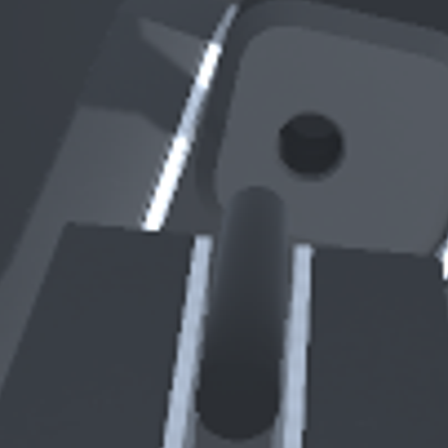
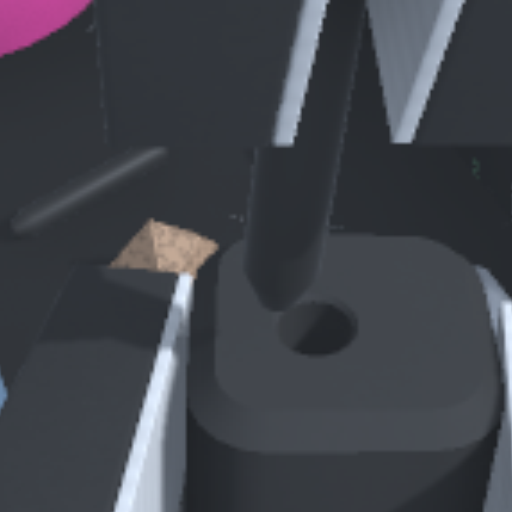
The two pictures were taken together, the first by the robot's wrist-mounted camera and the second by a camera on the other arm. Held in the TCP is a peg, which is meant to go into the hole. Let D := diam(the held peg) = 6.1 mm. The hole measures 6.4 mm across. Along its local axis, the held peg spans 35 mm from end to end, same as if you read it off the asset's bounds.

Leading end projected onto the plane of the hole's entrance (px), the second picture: [273, 359]
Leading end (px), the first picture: [258, 201]
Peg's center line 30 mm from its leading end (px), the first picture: [241, 366]
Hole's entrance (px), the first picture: [309, 146]
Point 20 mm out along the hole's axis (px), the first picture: [296, 219]
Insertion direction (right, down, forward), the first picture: [0.02, -0.17, 0.99]
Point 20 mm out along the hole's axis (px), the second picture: [330, 134]
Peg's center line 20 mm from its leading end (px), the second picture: [305, 96]

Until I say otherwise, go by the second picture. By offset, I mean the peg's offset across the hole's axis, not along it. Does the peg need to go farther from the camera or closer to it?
Farther from the camera, by 4.3 mm.

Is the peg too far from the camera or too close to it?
Too close to the camera, by 4.3 mm.
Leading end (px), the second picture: [276, 296]

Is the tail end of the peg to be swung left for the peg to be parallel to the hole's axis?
Yes

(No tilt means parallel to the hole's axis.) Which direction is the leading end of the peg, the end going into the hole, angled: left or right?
left
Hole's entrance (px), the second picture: [315, 323]
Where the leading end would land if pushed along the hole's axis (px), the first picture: [264, 176]

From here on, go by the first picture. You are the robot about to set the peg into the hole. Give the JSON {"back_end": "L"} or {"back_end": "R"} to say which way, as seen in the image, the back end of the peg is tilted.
{"back_end": "R"}

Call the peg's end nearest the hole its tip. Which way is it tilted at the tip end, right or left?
left
